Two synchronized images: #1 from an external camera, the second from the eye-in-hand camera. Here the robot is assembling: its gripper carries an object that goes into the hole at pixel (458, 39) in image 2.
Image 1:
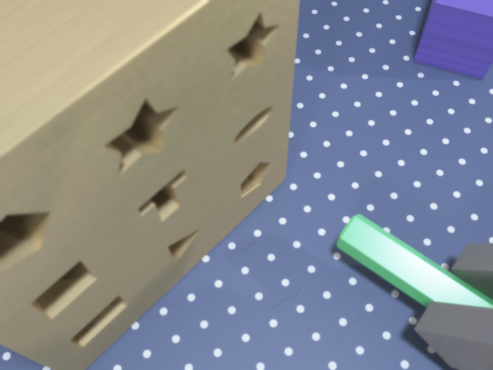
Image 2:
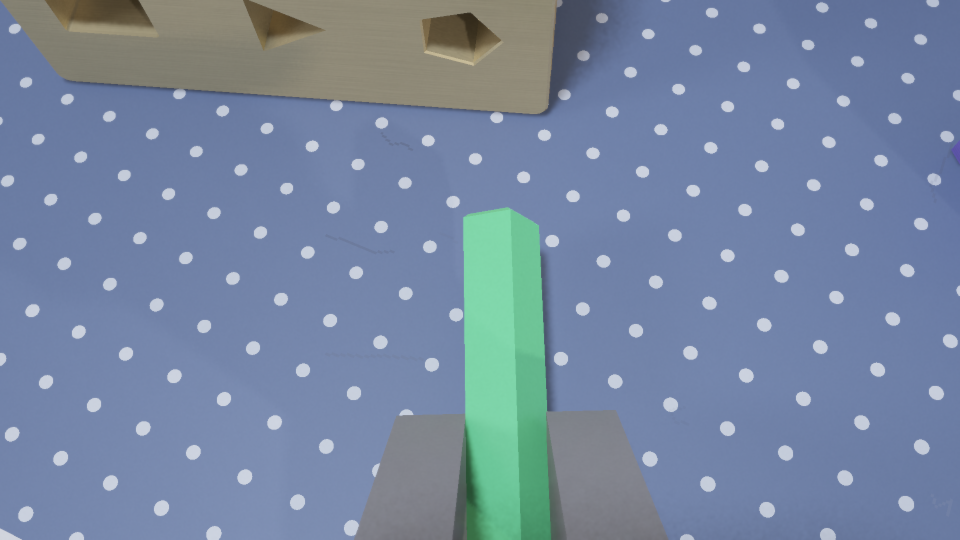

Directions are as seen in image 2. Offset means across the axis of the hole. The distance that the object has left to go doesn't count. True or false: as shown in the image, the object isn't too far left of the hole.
True

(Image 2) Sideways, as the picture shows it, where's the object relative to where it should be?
Too far right

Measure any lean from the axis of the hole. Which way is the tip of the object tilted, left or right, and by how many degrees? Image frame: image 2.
Left, 6.8 degrees

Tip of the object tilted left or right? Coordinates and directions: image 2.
Left

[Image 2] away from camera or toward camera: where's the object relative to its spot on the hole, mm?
away from camera, 6.9 mm

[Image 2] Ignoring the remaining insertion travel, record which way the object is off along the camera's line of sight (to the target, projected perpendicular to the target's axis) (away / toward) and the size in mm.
Away, 6.9 mm

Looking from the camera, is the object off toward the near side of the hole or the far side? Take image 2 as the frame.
Far side
